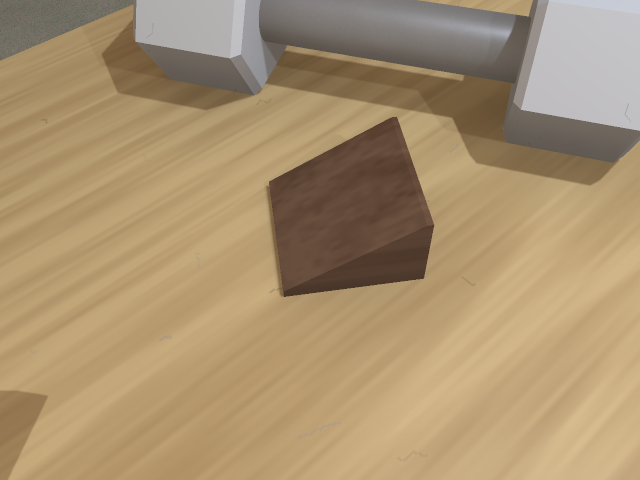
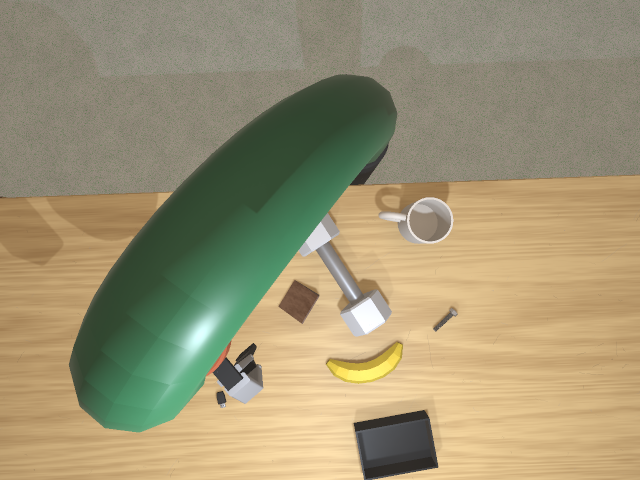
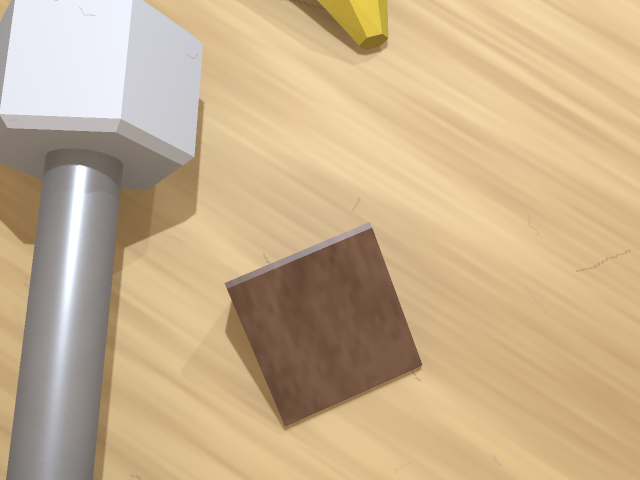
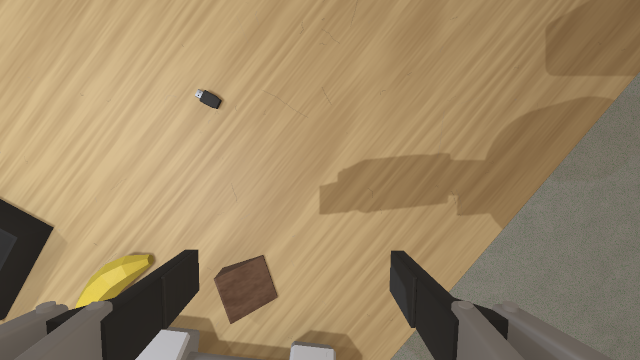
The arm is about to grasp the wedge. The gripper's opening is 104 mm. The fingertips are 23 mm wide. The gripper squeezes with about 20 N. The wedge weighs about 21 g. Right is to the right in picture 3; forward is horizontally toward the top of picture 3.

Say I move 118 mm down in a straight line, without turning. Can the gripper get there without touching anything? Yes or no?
Yes
